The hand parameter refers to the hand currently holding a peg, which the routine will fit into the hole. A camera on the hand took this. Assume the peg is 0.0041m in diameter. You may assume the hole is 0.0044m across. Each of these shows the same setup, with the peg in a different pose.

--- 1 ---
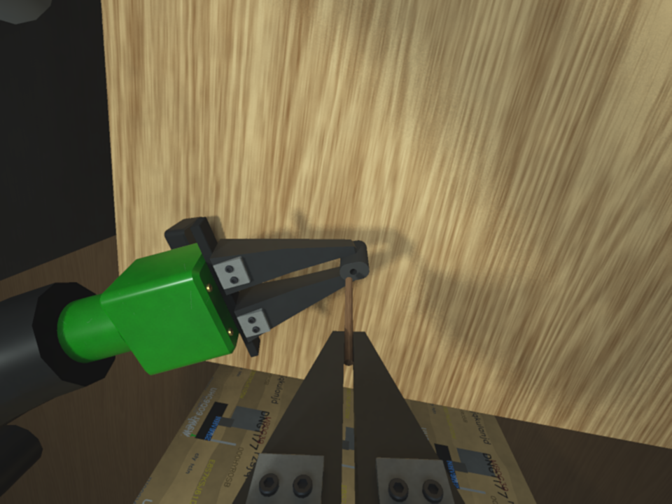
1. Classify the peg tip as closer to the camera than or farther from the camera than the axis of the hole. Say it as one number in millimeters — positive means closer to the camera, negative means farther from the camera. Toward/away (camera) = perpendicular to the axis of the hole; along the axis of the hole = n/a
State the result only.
3
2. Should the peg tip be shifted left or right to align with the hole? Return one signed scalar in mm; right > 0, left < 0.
3
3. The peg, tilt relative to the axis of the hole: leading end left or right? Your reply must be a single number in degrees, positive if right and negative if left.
0
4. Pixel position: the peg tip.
[349, 279]
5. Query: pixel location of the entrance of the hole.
[353, 272]

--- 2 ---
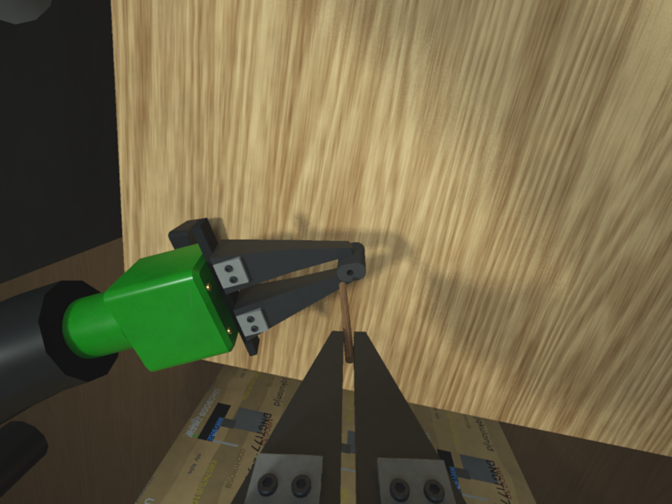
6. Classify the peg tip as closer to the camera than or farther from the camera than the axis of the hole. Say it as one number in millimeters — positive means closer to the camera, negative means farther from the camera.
1
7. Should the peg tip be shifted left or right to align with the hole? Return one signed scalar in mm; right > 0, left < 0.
4
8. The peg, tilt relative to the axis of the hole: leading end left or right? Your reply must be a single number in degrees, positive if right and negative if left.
-5
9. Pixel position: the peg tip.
[342, 284]
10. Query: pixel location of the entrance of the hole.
[350, 273]

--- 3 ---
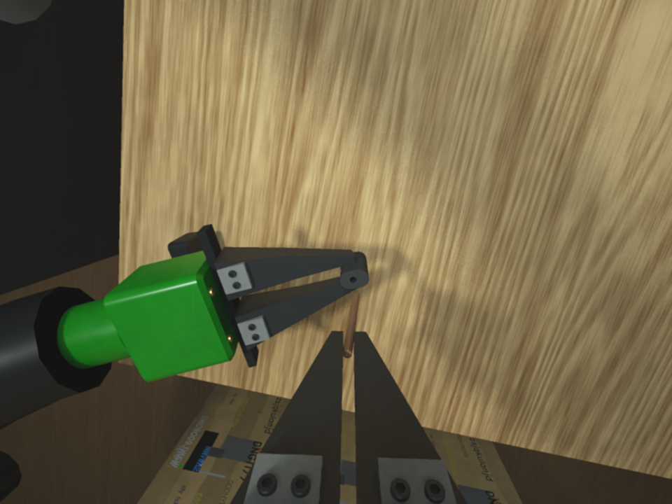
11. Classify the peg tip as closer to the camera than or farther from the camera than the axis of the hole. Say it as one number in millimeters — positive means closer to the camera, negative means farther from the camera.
-3
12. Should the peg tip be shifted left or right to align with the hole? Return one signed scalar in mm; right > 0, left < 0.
-2
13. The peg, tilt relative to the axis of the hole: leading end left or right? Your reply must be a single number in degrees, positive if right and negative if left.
5
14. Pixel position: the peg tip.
[356, 295]
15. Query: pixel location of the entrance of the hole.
[353, 280]

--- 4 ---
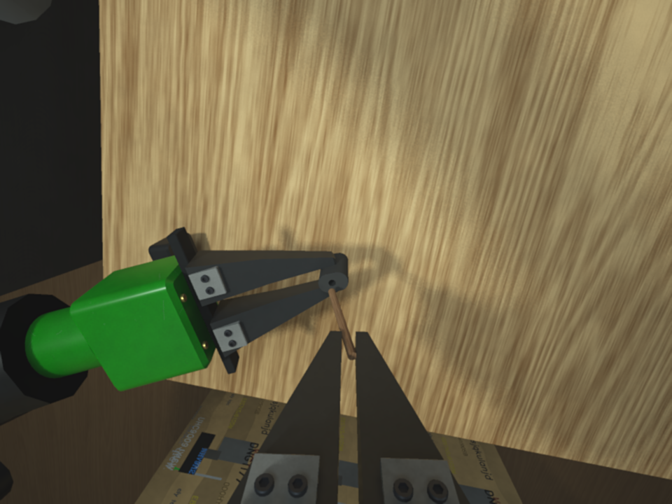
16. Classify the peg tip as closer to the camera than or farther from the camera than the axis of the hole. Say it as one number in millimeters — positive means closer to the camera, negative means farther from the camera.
-2
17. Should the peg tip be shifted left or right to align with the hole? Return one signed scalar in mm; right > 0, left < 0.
0
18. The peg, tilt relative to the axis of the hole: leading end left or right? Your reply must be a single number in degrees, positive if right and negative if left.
-11
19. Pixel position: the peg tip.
[331, 291]
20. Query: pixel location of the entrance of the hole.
[332, 283]

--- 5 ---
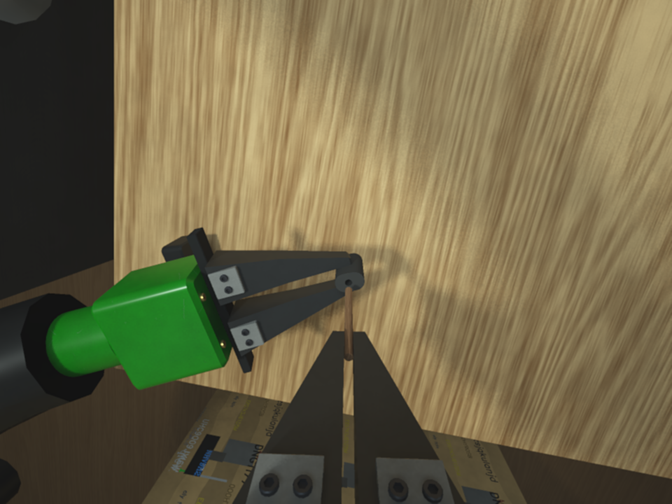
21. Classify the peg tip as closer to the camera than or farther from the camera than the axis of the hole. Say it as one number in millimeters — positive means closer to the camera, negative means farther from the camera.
0
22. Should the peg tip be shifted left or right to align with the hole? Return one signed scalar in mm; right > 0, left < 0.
0
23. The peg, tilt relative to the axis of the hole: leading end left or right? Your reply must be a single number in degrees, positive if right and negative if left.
0
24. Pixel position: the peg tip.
[348, 290]
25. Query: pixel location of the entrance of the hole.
[348, 282]

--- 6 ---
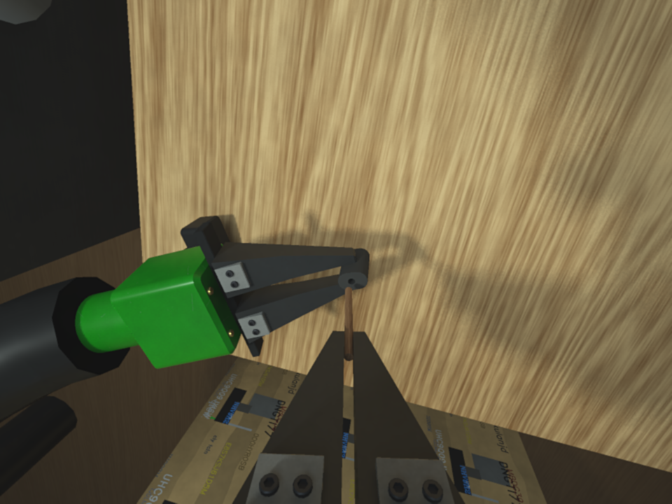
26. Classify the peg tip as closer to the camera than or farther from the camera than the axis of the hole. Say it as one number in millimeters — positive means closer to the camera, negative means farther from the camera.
0
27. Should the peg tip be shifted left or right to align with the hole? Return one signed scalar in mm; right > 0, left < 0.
1
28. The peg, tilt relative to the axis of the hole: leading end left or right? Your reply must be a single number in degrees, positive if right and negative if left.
-5
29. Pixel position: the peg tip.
[348, 290]
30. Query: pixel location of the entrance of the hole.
[351, 281]
